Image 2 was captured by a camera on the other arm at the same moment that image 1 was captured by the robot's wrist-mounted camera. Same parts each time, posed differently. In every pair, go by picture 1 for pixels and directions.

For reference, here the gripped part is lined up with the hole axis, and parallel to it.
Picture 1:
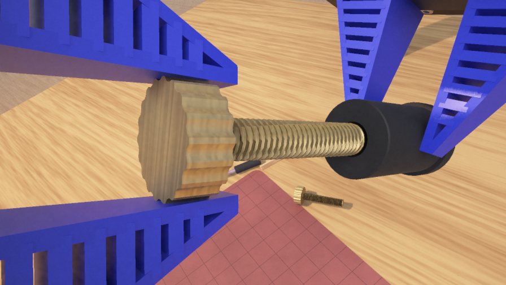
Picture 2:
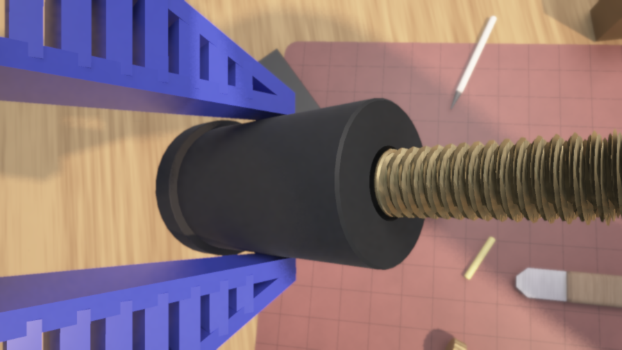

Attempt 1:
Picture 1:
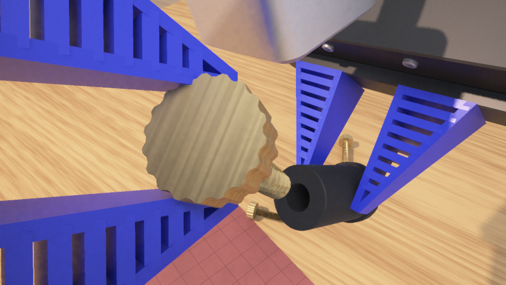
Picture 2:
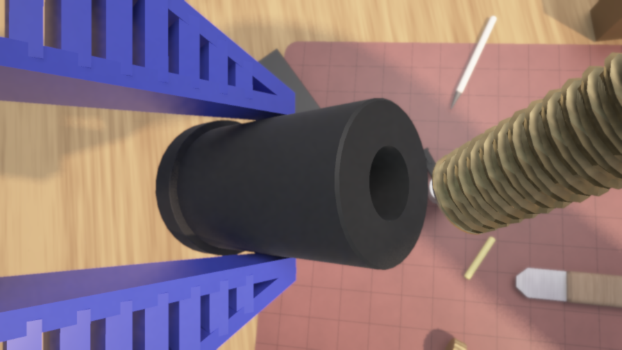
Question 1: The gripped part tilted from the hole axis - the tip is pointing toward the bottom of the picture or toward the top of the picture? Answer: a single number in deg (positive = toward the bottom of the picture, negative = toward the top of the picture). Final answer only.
8
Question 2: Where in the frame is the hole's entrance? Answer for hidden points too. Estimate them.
[297, 197]
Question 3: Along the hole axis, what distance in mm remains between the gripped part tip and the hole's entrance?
13 mm

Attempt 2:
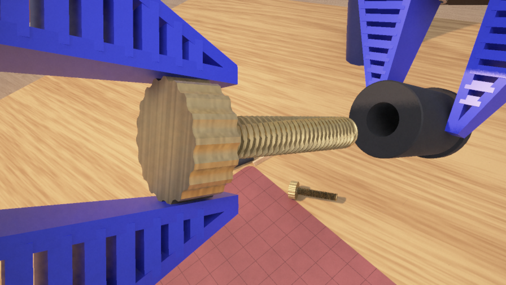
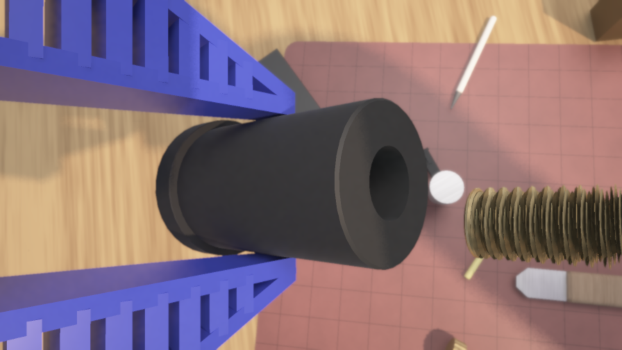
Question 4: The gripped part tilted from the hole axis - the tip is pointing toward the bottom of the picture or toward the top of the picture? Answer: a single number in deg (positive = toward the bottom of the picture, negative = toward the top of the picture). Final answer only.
-2
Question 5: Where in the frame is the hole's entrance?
[382, 119]
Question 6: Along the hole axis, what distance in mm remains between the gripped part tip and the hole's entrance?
10 mm
